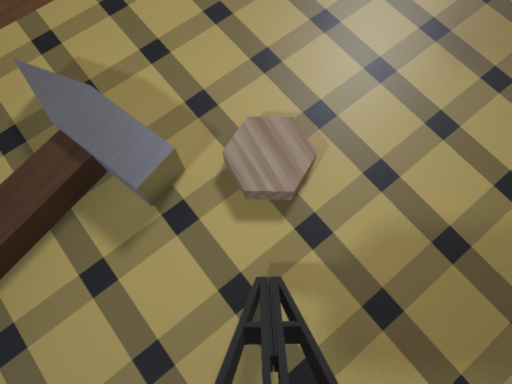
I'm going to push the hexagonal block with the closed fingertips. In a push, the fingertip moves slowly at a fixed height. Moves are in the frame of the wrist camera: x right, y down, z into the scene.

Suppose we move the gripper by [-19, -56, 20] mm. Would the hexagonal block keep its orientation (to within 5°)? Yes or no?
No
